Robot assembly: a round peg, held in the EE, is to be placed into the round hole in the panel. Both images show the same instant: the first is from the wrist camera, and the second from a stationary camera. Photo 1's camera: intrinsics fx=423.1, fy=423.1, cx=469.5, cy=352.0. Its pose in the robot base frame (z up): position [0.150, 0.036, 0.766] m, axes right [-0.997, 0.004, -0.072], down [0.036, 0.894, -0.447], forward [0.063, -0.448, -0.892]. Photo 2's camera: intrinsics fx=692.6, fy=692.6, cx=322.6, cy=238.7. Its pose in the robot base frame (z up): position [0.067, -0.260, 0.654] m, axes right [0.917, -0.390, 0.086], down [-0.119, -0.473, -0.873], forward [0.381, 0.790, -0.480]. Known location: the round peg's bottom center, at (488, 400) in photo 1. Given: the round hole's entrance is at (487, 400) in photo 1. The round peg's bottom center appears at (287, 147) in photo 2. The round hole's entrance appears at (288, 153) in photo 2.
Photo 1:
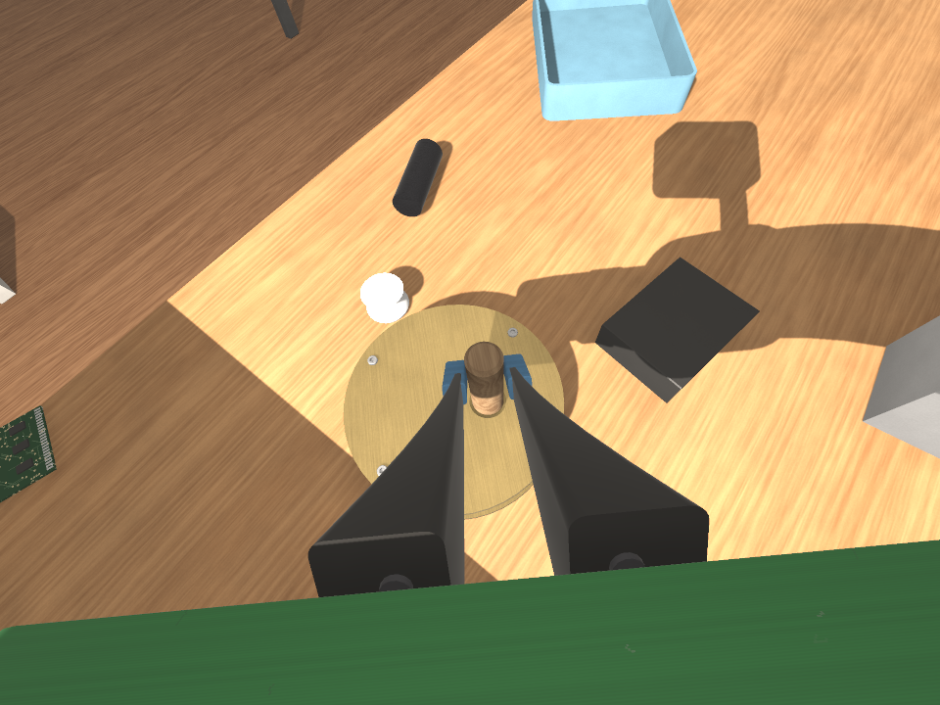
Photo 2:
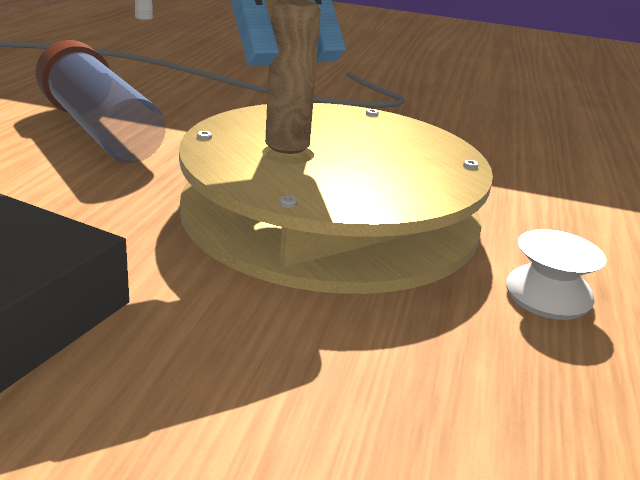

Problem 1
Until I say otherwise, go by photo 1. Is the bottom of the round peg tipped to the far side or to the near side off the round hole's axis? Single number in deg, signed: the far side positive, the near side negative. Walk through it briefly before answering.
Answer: Bottom at (488, 400)
50 mm back along its center line: (483, 358)
If it were straight, that would be at (483, 358)
The difference has a component of 0.0 px to the far side
At about 2.2 px/mm, that's 0.0 / 2.2 = 0.0 mm
Its back end leans asin(0.0 / 50) = 0° that way
Answer: 0
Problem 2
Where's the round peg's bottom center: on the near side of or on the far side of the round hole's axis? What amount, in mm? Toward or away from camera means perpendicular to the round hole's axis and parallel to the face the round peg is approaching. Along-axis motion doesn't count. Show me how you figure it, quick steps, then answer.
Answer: Photo 1: bottom at (488, 400), round hole at (487, 400)
Photo 2: bottom at (287, 147), round hole at (288, 153)
Let g be the gap along the axis, d the offset away from photo 1's camera, and s the offset to the right in photo 1
s ≈ 0.1 mm
In photo 1 it looks -0.1 mm out along the axis: 0.35 g + 0.94 d = -0.1
In photo 2 it looks 2.2 mm out along the axis: 0.93 g - 0.33 d - 0.16 s = 2.2
Solving: g = 2.1 mm, d = -0.9 mm
Answer: near side, 0.9 mm
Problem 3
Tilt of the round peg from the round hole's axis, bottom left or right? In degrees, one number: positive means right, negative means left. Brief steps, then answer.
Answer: Bottom at (488, 400)
50 mm back along its center line: (483, 358)
If it were straight, that would be at (483, 358)
The difference has a component of 0.0 px right
At about 2.45 px/mm, that's 0.0 / 2.45 = 0.0 mm
Its back end leans asin(0.0 / 50) = 0° that way
Answer: 0
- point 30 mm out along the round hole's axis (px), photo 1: (485, 377)
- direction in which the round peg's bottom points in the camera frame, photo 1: [0.07, 0.45, 0.89]
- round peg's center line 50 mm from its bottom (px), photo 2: (296, 5)
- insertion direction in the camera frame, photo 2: [-0.09, 0.87, 0.48]
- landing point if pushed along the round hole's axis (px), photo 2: (286, 152)
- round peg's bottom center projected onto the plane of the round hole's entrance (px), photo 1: (488, 402)
